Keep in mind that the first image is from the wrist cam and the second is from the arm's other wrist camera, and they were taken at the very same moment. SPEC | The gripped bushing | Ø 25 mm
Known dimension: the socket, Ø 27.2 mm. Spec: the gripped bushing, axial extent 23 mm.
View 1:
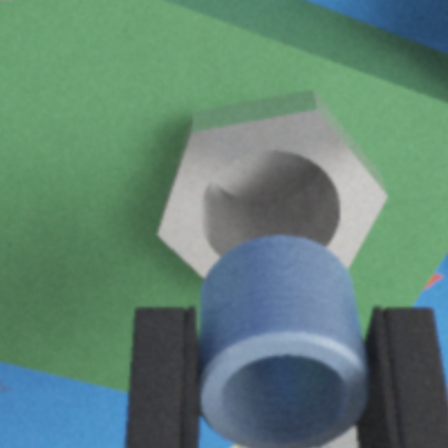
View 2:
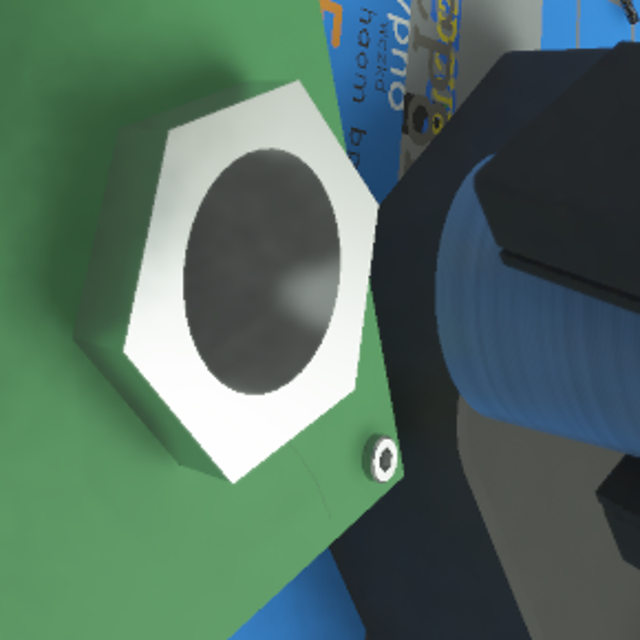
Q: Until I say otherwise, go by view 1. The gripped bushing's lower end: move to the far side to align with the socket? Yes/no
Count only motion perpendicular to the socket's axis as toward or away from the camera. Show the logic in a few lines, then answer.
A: View 1: leading end at (276, 299), socket at (270, 216)
View 2: leading end at (508, 281), socket at (268, 268)
Let g be the gap along the axis, d the offset away from view 1's camera, and s the offset to the right in view 1
s ≈ 0.0 mm
In view 1 it looks 13.4 mm out along the axis: 0.52 g + 0.85 d = 13.4
In view 2 it looks 23.5 mm out along the axis: 0.75 g - 0.42 d + 0.51 s = 23.5
Solving: g = 29.9 mm, d = -2.5 mm
So: yes
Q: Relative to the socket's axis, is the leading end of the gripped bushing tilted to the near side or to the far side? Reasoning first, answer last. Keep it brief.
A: Leading end at (276, 299)
20 mm back along its center line: (282, 387)
If it were straight, that would be at (282, 384)
The difference has a component of 2.7 px to the far side
At about 4.98 px/mm, that's 2.7 / 4.98 = 0.5 mm
Its rear end leans asin(0.5 / 20) = 1° that way, so its leading end points to the near side
So: near side
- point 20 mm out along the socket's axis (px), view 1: (274, 277)
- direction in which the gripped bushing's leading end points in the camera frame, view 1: [0.00, -0.72, 0.70]
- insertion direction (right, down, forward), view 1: [0.00, -0.70, 0.72]
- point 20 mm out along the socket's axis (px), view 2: (413, 289)
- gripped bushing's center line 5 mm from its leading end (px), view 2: (555, 289)
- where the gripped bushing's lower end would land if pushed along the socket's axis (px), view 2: (279, 252)
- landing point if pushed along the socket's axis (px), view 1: (269, 204)
